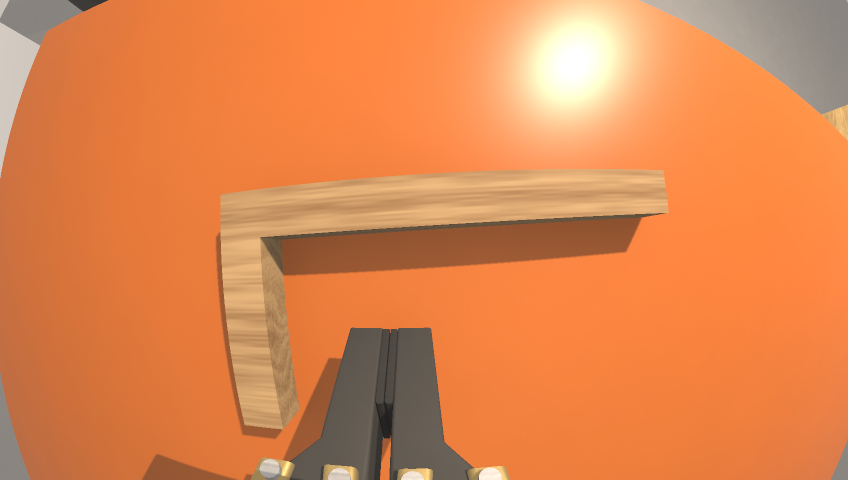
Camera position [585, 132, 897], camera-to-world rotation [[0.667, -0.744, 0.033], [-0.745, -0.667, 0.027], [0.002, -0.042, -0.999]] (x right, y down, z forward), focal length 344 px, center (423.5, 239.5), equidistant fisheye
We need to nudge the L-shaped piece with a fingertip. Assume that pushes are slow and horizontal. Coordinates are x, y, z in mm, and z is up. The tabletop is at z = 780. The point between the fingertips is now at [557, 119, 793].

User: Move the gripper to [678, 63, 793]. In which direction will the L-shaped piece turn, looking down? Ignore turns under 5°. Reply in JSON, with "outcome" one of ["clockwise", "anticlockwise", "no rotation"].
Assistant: {"outcome": "no rotation"}

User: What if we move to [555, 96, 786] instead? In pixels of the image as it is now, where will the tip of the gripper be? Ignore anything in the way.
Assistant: [442, 391]
